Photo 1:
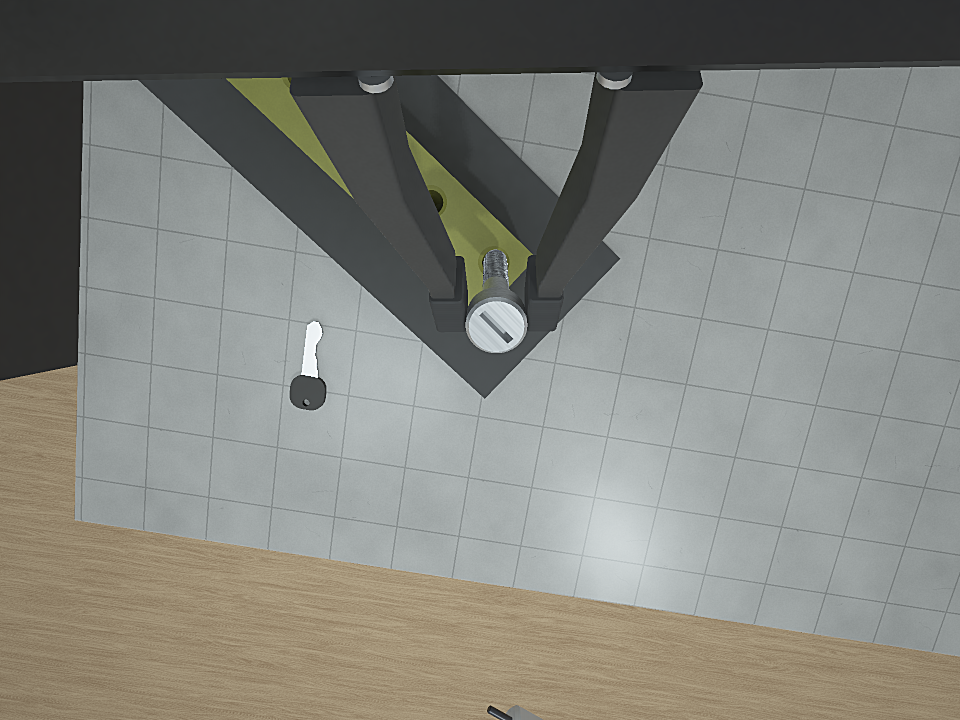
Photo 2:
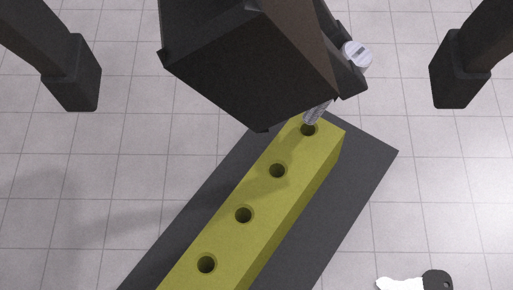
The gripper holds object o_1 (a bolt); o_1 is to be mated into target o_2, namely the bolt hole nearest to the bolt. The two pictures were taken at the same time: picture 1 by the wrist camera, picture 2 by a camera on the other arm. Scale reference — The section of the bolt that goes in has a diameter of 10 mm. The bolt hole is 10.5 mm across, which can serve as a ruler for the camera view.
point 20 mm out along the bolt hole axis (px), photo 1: (493, 260)
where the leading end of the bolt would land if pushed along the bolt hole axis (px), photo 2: (307, 127)
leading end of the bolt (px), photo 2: (308, 119)
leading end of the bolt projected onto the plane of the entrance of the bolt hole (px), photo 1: (495, 261)
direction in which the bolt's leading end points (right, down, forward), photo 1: [0.01, -0.49, 0.87]
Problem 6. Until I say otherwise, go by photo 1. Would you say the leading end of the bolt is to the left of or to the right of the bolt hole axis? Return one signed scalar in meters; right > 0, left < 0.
0.001
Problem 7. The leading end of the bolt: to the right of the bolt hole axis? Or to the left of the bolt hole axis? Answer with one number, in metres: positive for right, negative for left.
0.001
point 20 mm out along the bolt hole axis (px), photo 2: (310, 111)
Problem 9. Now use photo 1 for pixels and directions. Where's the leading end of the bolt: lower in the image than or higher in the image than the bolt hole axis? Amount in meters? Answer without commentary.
0.000 m
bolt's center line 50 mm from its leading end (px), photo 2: (344, 71)
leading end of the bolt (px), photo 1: (495, 260)
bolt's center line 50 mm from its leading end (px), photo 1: (496, 306)
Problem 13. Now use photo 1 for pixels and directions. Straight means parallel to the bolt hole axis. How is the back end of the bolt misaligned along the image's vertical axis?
Tilted down
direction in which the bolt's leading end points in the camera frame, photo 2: [-0.33, 0.51, 0.79]
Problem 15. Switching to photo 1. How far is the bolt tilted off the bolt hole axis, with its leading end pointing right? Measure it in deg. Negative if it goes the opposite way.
0
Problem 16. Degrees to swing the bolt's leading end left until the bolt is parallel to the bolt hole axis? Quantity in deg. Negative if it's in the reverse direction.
0
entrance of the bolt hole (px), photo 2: (308, 128)
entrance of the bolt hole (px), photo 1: (493, 262)
